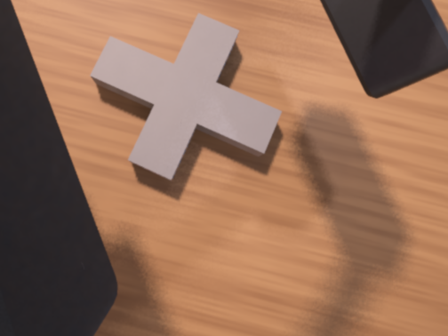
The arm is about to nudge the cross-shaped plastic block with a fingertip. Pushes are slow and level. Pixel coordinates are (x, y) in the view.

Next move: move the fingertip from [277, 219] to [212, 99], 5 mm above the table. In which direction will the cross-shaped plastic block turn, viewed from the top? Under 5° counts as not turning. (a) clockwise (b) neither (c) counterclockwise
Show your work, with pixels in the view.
In the view, it goes mostly up.
The center of mass is at [185, 96].
The push's line passes right of the center of mass.
Pushing up, right of the center of mass, turns it counterclockwise.
Answer: c
